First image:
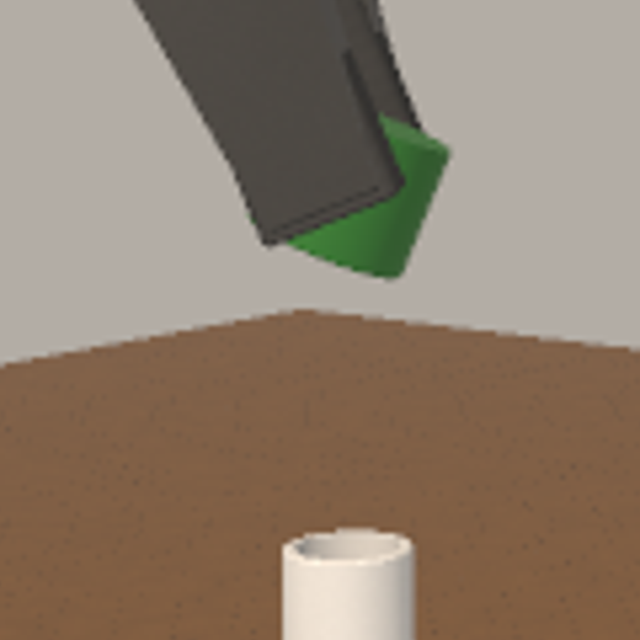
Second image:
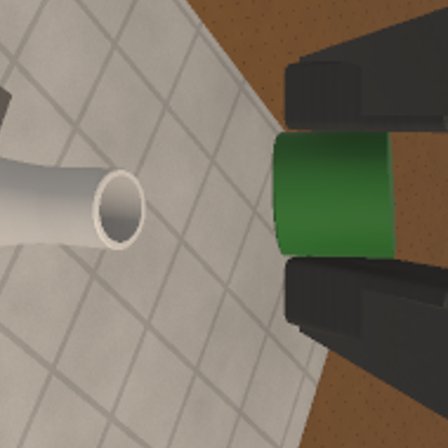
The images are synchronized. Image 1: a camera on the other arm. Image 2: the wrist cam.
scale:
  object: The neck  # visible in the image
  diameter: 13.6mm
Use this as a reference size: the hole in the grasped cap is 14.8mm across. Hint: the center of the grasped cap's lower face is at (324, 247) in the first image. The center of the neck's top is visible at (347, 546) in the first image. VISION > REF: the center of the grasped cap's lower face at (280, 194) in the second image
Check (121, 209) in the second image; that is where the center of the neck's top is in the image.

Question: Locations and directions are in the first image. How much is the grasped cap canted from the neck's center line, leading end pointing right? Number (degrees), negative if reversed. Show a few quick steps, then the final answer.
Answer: Leading end at (324, 247)
10 mm back along its center line: (359, 159)
If it were straight, that would be at (322, 152)
The difference has a component of 36.9 px right
At about 9.52 px/mm, that's 36.9 / 9.52 = 3.9 mm
Its rear end leans asin(3.9 / 10) = 23° that way, so its leading end points left
Answer: -23
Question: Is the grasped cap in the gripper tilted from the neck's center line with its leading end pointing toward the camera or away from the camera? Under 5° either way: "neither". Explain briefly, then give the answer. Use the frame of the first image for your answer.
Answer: If it were straight, the grasped cap would be seen about 83° from end-on
It's seen about 81° from end-on
Its rear end leans 83 - 81 = 2° toward the camera, so its leading end points away from the camera
Answer: neither
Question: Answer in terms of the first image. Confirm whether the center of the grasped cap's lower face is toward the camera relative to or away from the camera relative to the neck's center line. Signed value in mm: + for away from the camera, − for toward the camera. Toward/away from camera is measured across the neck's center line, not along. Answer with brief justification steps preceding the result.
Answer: The first image: leading end at (324, 247), neck at (347, 546)
The second image: leading end at (280, 194), neck at (121, 209)
Let g be the gap along the axis, d the offset away from the first image's camera, and s the offset to the right in the first image
s ≈ -1.8 mm
In the first image it looks 30.7 mm out along the axis: 0.97 g + 0.24 d = 30.7
In the second image it looks -3.4 mm across the axis (down is positive): -0.97 d - 0.23 s = -3.4
Solving: g = 30.7 mm, d = 3.9 mm
Answer: 3.9
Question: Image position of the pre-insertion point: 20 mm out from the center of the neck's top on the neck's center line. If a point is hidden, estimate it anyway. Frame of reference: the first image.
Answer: (343, 353)
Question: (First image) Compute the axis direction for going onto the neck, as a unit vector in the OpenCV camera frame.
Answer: [0.02, 1.00, 0.00]
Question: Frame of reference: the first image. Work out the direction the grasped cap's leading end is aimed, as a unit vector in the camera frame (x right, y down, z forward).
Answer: [-0.37, 0.93, 0.01]
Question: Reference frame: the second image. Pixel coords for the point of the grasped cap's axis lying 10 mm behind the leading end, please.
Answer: (356, 193)
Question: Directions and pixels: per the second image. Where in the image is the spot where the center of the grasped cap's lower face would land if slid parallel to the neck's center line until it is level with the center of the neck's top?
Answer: (111, 187)
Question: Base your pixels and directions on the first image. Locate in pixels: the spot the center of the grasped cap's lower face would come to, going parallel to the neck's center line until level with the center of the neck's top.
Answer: (330, 537)
